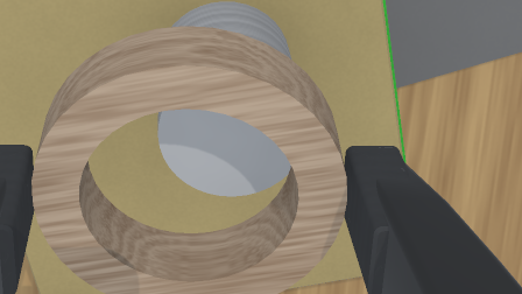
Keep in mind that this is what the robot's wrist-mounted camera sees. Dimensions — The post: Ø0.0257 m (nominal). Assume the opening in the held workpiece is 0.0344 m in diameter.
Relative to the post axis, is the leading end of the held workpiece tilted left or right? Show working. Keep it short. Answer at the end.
Leading end at [189, 154]
10 mm back along its center line: [188, 192]
If it were straight, that would be at [190, 187]
The difference has a component of 2.7 px left
At about 6.32 px/mm, that's 2.7 / 6.32 = 0.4 mm
Its back end leans asin(0.4 / 10) = 2° that way, so its leading end points right
=> right

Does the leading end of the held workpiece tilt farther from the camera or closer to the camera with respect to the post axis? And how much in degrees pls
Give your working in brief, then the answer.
If it were straight, the held workpiece would be seen about 31° from end-on
It's seen about 36° from end-on
Its back end leans 36 - 31 = 5° farther from the camera, so its leading end points closer to the camera
=> closer, 5°

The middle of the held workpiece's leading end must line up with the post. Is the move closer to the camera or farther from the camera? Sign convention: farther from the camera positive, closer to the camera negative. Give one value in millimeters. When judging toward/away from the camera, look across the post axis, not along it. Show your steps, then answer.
Leading end at [189, 154], post at [233, 133]
Gap along the axis ≈ 4.7 mm
Pushed straight on, it lands at [188, 140]
Its miss has a component of 3.5 px farther from the camera
Scale that way ≈ 5.06 px/mm
Offset = 3.5 / 5.06 = 0.7 mm
=> -0.7

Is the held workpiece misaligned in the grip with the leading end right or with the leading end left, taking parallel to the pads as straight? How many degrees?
right, 2°

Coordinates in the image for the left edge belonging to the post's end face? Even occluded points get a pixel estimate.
[158, 139]

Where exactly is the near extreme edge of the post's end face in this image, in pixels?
[228, 66]

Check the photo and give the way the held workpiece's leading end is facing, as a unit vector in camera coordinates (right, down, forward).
[0.05, -0.53, 0.85]

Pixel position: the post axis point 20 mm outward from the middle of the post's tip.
[241, 198]

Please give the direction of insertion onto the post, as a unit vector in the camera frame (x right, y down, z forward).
[0.01, -0.45, 0.89]
